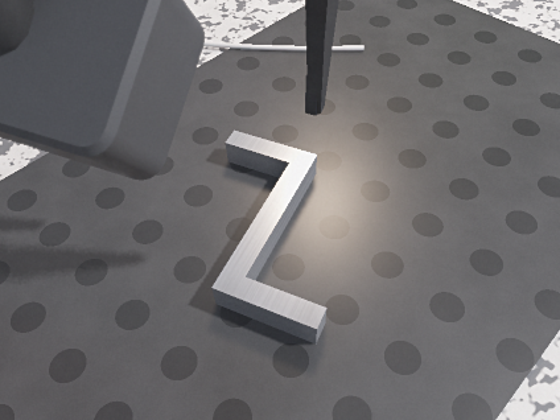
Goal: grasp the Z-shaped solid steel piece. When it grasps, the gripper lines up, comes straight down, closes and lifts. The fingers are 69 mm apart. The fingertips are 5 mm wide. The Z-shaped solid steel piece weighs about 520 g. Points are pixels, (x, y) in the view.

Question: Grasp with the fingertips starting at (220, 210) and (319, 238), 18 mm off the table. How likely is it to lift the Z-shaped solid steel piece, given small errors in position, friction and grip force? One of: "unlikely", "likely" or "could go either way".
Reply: could go either way
